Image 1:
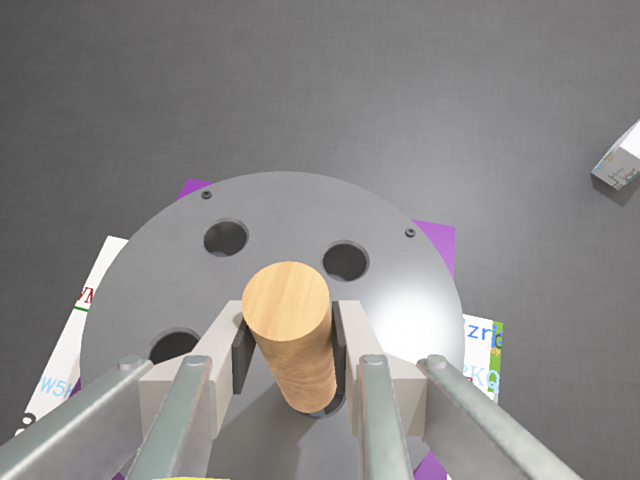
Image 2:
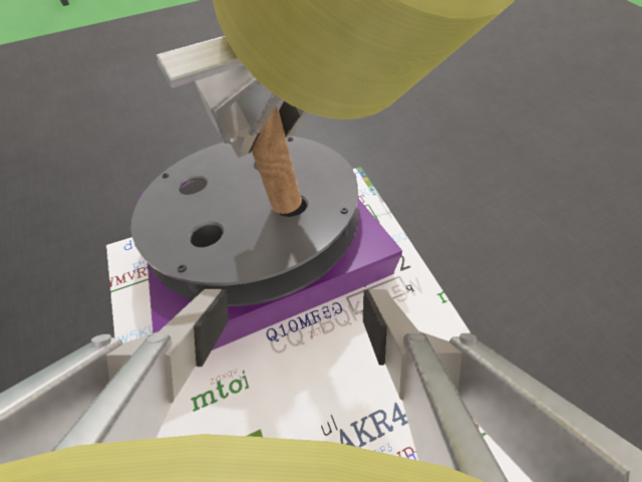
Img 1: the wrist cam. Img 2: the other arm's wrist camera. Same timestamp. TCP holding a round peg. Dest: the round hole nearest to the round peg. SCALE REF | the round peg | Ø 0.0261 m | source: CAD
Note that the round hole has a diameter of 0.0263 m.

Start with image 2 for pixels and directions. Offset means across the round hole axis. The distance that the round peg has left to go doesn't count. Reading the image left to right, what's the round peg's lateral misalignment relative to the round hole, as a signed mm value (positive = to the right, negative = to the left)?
-3.9 mm
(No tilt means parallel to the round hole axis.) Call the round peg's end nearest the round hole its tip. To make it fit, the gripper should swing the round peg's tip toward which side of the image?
Left
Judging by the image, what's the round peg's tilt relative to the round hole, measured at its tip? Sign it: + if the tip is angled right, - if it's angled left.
4°
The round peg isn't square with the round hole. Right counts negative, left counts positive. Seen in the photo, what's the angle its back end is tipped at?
4°
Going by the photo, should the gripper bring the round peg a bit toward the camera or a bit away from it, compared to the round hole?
A bit away from the camera, 1.6 mm.
